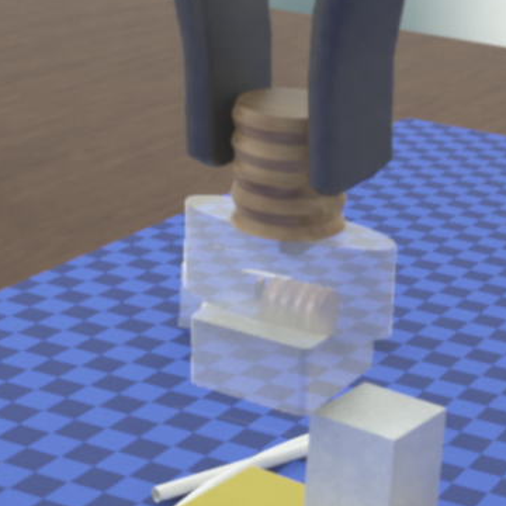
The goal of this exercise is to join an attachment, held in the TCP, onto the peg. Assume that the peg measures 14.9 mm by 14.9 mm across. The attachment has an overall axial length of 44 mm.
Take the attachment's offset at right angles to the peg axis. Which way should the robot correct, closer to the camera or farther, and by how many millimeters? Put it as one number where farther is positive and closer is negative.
-9 mm
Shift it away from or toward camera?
Toward
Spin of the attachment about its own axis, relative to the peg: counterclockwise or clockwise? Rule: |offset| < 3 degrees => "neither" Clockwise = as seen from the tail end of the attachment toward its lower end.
counterclockwise
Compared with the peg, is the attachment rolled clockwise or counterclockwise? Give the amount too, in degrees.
counterclockwise, 4 degrees
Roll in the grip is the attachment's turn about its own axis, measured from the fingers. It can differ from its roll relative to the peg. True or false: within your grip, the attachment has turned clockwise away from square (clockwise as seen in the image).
False
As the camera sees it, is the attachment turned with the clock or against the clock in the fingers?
against
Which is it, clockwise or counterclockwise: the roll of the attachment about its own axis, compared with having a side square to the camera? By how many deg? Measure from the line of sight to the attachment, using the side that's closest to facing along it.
clockwise, 31 degrees
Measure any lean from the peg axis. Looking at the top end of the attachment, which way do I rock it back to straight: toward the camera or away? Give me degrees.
Away from the camera, 3°
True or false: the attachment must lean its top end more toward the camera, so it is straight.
False
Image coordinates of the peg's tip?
[379, 410]
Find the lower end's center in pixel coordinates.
[283, 374]
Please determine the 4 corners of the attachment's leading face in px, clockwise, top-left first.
[187, 383], [263, 334], [375, 366], [305, 418]
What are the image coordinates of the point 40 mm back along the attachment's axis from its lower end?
[291, 130]
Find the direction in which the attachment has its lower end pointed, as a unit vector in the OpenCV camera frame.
[-0.07, 0.94, 0.32]
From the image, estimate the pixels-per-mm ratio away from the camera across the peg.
2.7
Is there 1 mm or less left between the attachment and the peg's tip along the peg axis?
yes
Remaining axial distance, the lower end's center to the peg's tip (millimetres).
1 mm
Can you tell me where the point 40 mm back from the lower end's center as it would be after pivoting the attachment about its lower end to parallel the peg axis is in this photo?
[299, 126]
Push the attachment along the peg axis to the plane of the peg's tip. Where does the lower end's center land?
[283, 379]
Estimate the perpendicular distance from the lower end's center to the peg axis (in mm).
18 mm
